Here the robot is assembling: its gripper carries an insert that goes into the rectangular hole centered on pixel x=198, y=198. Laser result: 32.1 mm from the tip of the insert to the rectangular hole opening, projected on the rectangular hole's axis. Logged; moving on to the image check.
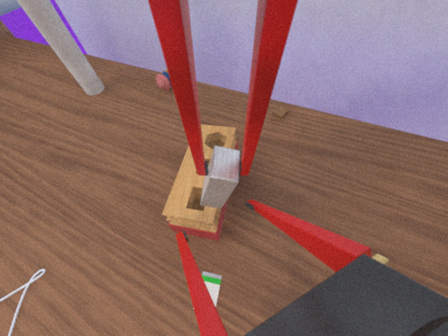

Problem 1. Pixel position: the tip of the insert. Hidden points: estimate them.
(212, 194)
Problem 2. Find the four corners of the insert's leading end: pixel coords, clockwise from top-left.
(205, 181), (222, 184), (219, 207), (201, 204)
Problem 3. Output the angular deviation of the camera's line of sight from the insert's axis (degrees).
24
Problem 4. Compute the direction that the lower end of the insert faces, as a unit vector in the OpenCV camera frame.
[-0.21, 0.48, 0.85]
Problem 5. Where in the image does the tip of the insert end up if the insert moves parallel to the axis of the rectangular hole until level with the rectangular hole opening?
(215, 207)
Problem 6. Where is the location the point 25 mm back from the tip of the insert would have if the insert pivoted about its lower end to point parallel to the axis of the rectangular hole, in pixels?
(208, 181)
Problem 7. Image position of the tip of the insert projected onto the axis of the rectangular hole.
(192, 184)
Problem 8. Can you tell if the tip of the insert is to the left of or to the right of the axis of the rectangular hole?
right
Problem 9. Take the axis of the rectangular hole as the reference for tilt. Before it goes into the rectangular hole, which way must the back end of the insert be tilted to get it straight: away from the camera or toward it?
The back end must be tilted 10° away from the camera.
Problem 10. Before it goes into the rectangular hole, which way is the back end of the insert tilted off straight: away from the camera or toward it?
The back end is tilted 10° toward the camera.
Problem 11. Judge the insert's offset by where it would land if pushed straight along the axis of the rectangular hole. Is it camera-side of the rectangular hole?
Yes.
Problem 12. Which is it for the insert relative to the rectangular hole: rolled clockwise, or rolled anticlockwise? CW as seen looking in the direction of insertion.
anticlockwise
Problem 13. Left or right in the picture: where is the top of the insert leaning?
Right
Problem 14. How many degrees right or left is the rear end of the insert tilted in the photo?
14° right.
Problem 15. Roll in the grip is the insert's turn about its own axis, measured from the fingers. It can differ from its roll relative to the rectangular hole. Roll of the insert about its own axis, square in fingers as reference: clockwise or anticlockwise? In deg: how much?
5° clockwise
